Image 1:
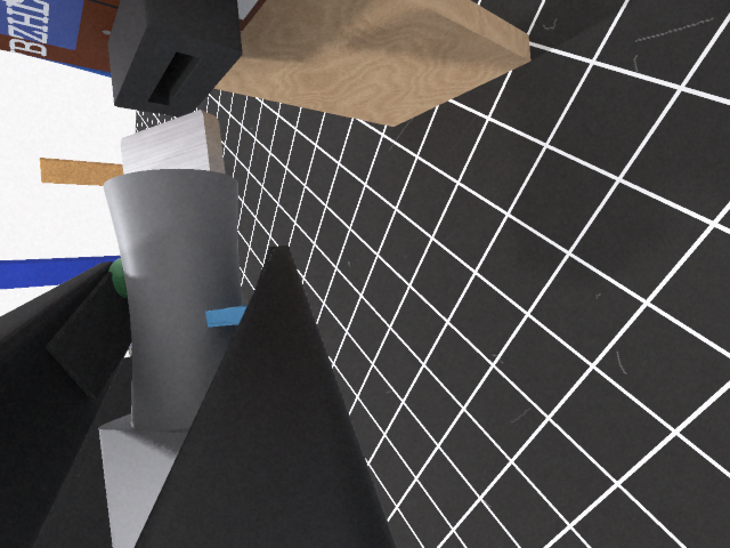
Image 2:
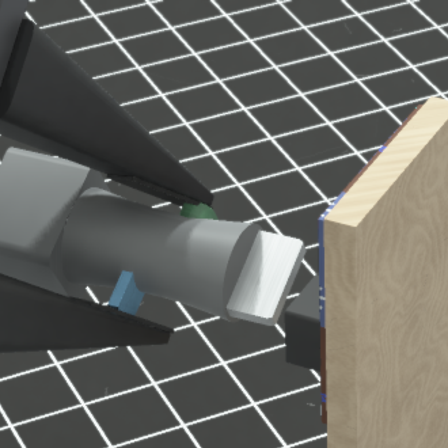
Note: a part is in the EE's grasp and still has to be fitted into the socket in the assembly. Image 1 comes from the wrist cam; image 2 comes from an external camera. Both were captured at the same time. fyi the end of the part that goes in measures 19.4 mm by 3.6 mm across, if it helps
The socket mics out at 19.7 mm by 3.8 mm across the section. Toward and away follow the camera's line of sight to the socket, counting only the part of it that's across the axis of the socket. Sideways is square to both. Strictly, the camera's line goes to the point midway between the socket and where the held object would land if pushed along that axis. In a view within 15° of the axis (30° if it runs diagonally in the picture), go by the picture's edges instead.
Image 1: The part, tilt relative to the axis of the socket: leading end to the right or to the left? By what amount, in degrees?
left, 1°

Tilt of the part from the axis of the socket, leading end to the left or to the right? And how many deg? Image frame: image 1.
left, 1°

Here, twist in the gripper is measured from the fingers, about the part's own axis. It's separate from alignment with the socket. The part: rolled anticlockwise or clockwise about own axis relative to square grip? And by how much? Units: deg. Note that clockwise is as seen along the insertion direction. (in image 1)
anticlockwise, 19°

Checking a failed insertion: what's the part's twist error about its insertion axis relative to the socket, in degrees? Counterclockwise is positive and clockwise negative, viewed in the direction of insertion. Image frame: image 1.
-28°

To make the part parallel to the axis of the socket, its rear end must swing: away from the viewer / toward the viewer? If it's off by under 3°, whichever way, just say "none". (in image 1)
none

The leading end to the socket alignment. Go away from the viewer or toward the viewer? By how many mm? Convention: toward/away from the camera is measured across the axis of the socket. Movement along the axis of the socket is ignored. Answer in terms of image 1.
toward, 2 mm

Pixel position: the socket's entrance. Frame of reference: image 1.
[172, 82]

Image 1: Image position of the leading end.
[167, 127]

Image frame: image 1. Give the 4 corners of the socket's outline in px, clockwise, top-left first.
[176, 51], [202, 58], [169, 105], [147, 101]

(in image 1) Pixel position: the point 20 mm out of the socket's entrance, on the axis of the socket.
[183, 198]

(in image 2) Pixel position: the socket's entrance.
[316, 300]

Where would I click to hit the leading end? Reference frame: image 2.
[289, 283]

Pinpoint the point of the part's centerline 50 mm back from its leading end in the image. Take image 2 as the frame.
[80, 234]

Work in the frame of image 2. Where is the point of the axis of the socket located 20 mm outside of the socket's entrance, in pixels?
[231, 277]

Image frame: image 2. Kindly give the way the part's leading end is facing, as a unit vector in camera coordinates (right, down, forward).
[0.92, 0.23, -0.32]

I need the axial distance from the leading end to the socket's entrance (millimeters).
7 mm

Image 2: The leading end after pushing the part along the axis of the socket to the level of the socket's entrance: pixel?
[320, 291]

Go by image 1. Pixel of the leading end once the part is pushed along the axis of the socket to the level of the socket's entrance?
[163, 85]
